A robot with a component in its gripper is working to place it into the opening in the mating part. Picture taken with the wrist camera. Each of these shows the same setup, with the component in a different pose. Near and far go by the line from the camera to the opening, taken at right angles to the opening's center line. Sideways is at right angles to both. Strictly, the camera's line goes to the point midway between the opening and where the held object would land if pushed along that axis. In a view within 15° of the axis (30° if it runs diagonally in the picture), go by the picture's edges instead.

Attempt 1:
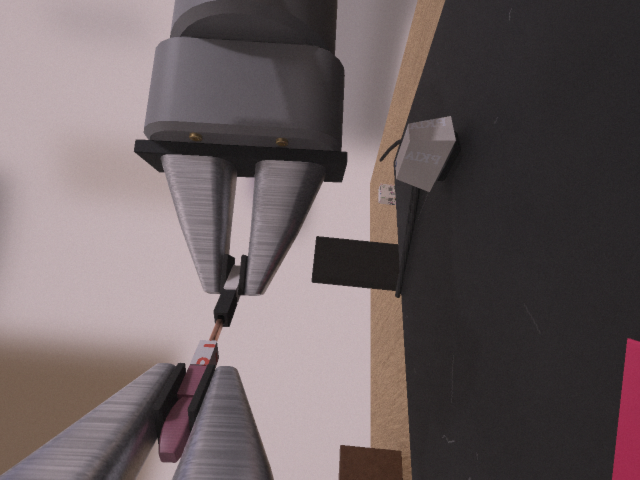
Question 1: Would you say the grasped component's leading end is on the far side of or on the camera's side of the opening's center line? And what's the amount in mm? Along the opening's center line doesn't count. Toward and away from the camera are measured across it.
0.0 mm

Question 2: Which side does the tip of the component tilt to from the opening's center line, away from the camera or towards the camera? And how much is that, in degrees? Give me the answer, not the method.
0°
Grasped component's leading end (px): (220, 323)
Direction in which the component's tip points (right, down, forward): [0.01, -0.48, 0.88]

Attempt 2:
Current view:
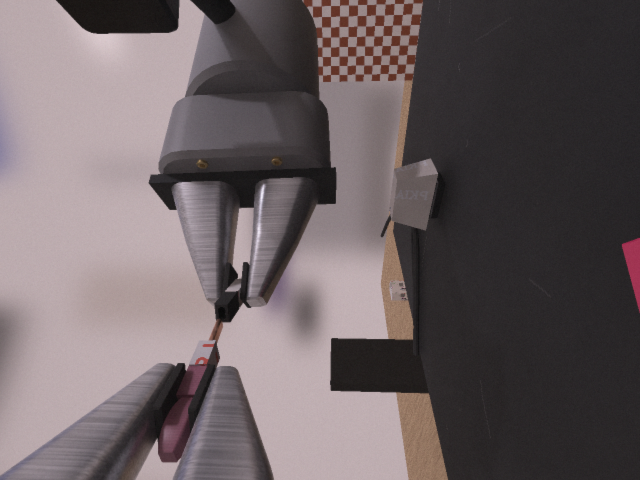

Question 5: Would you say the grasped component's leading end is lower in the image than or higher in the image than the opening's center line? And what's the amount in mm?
Lower, 3.3 mm

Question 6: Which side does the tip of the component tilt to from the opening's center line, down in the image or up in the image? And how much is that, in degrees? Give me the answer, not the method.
Up, 18°
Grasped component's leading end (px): (220, 323)
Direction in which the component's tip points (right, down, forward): [0.01, -0.48, 0.88]

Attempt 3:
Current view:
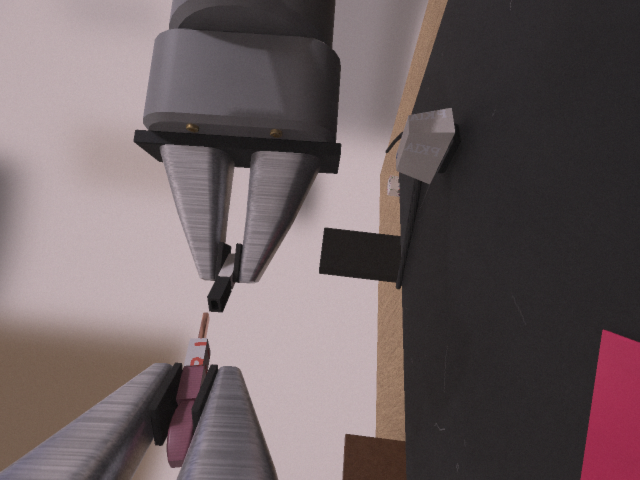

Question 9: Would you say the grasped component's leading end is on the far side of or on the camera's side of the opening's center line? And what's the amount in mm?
Camera's side, 2.2 mm

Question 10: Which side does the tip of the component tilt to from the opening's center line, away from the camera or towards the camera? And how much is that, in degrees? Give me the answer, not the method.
Towards, 2°
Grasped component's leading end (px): (206, 316)
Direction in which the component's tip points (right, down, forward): [-0.11, -0.60, 0.79]

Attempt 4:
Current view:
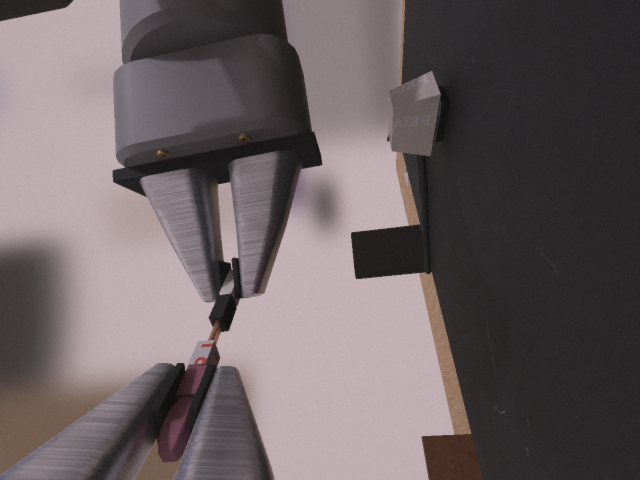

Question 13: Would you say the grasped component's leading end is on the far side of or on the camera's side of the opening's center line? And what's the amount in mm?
Camera's side, 1.1 mm

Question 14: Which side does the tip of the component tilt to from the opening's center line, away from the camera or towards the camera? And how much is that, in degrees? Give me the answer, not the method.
Away, 1°
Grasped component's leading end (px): (219, 323)
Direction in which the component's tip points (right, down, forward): [0.00, -0.47, 0.88]

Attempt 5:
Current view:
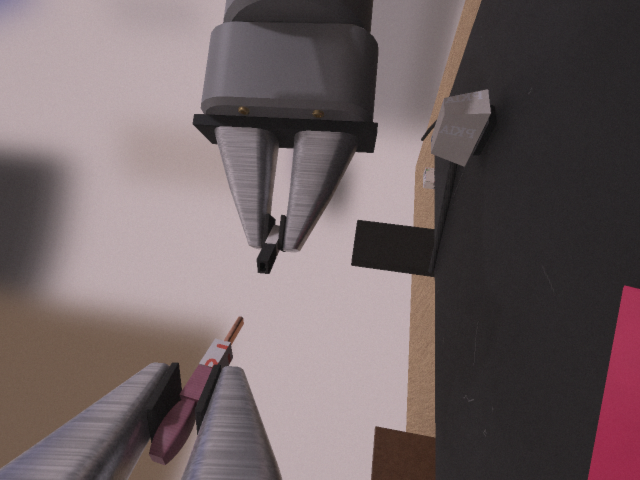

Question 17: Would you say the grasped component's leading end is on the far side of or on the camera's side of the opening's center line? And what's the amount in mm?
Far side, 1.0 mm

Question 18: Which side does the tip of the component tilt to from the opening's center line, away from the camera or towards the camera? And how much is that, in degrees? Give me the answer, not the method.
Towards, 6°
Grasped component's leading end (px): (241, 320)
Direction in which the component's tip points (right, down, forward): [0.26, -0.54, 0.80]
